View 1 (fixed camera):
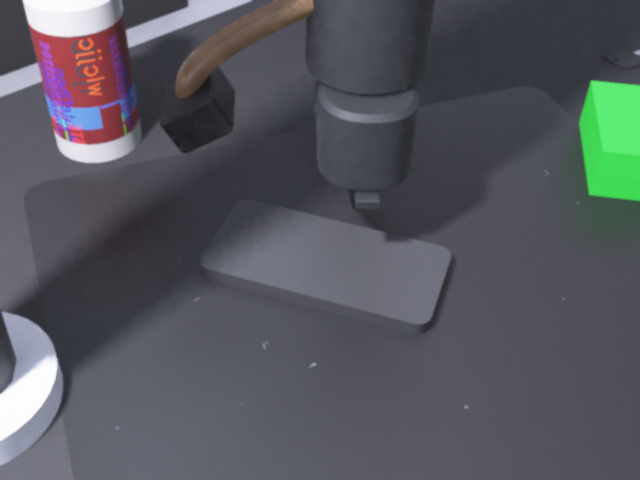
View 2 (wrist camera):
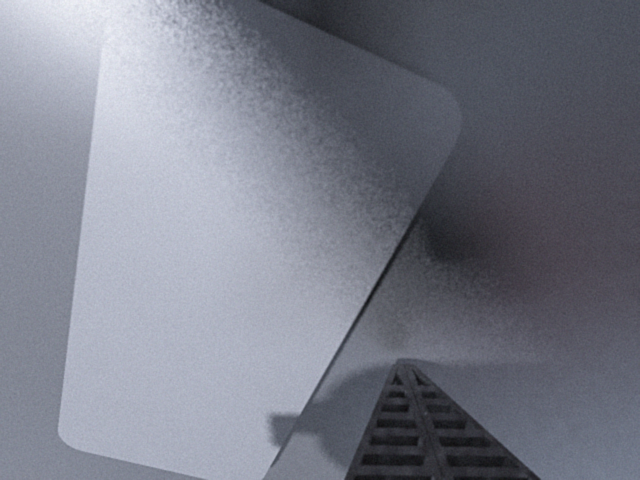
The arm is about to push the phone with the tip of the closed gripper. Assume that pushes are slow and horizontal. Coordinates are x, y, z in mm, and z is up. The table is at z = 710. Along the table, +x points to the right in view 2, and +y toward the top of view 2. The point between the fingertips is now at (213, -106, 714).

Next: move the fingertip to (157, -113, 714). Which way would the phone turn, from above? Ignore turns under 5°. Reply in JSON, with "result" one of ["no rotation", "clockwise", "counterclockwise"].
{"result": "clockwise"}

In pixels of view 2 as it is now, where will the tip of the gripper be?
(212, 385)

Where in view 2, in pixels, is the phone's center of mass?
(216, 308)

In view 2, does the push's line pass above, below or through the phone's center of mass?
Below it

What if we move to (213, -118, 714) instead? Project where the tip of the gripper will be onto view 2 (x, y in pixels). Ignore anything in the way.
(398, 396)
